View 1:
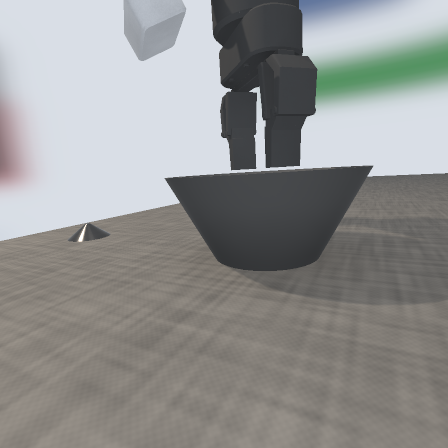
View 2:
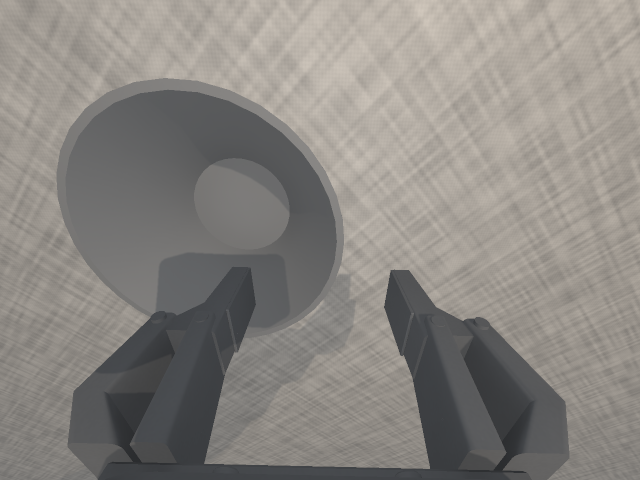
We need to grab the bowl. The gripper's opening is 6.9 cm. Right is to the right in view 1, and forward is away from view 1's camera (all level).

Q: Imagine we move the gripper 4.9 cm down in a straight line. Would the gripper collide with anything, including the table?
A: Yes.
